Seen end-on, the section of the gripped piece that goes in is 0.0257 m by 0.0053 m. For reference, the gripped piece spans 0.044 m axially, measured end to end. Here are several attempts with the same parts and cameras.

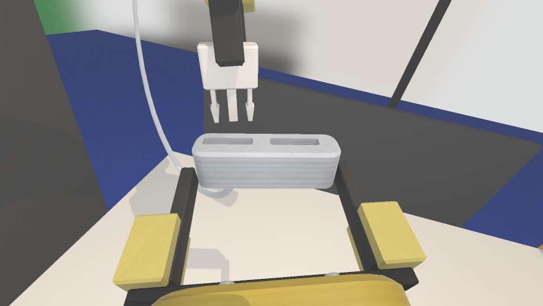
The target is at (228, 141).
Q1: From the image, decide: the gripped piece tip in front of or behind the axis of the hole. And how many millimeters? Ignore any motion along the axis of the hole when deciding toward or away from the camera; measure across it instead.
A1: 23.2 mm behind
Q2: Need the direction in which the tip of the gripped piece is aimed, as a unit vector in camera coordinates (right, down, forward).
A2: [-0.05, 0.75, 0.66]

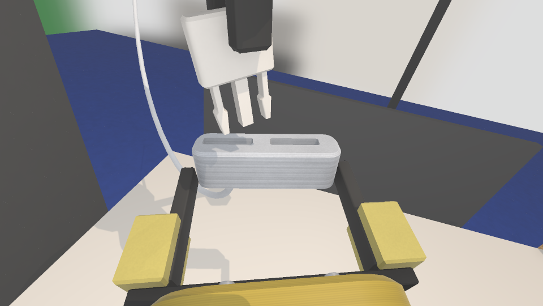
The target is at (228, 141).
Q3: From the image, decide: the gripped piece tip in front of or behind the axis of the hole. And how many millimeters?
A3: 14.3 mm in front
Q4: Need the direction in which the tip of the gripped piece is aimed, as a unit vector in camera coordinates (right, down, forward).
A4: [0.07, 0.75, 0.66]

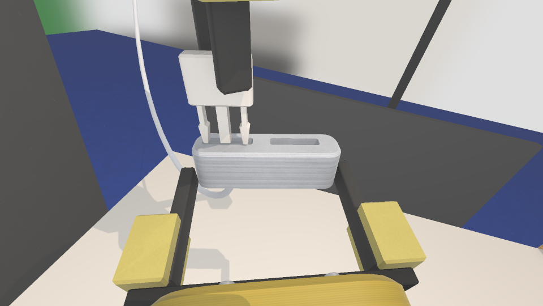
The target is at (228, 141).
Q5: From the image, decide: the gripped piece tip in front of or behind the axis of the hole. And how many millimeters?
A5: 1.7 mm in front
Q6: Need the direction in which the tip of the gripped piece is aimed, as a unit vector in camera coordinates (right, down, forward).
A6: [-0.02, 0.78, 0.62]

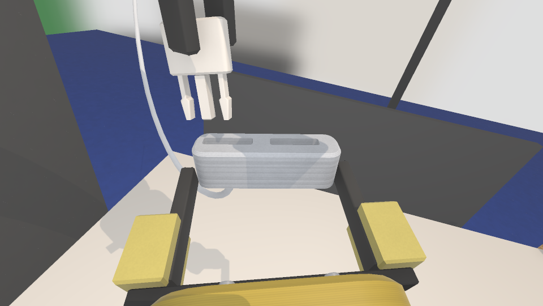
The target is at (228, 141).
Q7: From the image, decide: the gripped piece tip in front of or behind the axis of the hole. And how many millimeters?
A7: 3.8 mm behind
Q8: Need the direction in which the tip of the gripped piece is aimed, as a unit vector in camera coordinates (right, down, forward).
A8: [0.05, 0.92, 0.40]

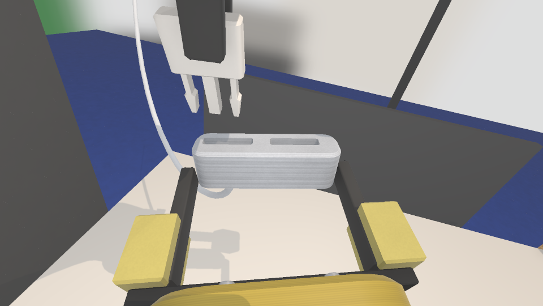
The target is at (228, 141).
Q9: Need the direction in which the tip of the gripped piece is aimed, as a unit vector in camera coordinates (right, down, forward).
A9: [-0.06, 0.59, 0.80]

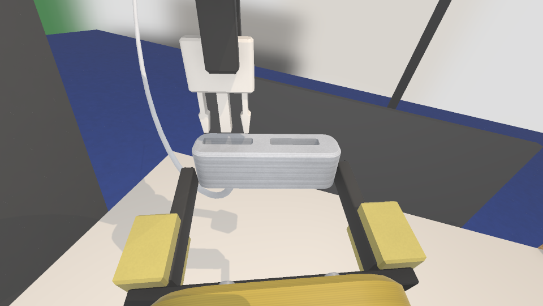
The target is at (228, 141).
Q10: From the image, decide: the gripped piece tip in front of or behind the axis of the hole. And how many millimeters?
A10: 0.0 mm
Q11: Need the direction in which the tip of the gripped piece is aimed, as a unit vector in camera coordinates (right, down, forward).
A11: [-0.02, 0.81, 0.59]

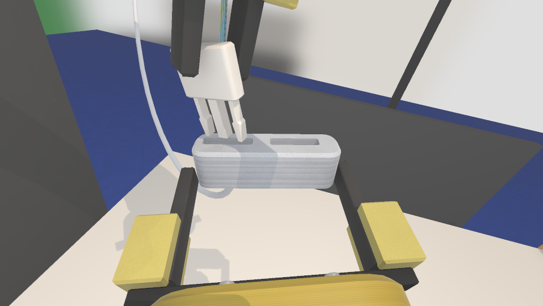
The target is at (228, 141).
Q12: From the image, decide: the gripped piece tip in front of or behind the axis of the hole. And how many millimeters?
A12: 2.1 mm in front
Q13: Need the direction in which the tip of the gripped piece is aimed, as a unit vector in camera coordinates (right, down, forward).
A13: [0.12, 0.80, 0.59]
